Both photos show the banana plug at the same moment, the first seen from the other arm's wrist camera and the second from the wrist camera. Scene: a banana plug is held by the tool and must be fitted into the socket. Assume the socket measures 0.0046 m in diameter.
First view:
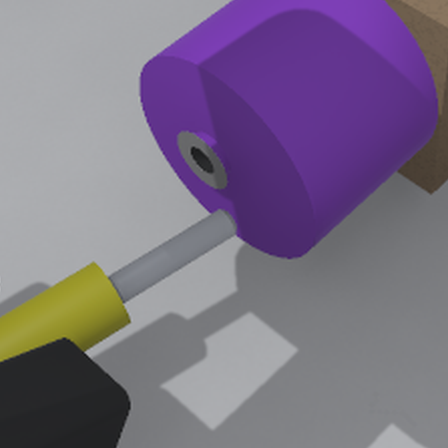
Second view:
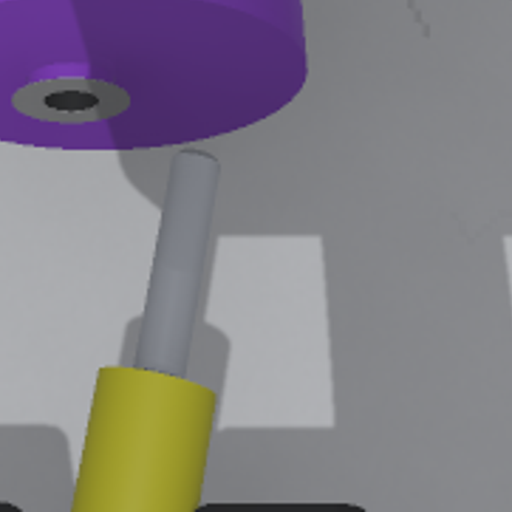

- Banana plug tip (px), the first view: (231, 219)

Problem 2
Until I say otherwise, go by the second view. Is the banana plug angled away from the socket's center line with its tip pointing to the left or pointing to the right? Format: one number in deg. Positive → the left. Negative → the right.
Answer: -12

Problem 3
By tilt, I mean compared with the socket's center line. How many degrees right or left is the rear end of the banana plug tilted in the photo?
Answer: 12° left.
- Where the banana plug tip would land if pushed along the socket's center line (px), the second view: (195, 101)
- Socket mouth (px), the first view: (202, 160)
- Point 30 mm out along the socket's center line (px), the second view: (72, 492)
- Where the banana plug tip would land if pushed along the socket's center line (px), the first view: (255, 199)
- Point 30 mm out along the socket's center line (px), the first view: (29, 299)

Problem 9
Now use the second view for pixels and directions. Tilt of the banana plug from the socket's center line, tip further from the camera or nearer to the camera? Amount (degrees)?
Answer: Nearer, 2°

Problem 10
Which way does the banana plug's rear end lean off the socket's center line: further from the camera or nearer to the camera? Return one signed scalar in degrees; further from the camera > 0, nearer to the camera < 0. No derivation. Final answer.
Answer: 2
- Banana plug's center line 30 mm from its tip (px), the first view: (26, 344)
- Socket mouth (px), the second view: (71, 100)
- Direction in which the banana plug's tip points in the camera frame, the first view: [0.81, -0.49, 0.32]
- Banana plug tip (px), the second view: (197, 155)
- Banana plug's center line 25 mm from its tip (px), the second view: (139, 481)

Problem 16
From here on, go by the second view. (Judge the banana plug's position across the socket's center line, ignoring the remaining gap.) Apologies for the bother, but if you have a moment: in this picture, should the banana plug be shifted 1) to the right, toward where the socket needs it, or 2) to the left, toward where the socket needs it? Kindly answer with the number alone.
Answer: 2

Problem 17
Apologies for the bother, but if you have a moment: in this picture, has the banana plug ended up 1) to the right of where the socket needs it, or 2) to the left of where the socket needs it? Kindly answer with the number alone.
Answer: 1

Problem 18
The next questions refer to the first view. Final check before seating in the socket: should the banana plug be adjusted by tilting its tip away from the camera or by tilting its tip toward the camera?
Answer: It should be adjusted by tilting its tip 9° away from the camera.

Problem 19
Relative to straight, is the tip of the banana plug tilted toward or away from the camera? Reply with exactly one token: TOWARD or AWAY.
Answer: TOWARD
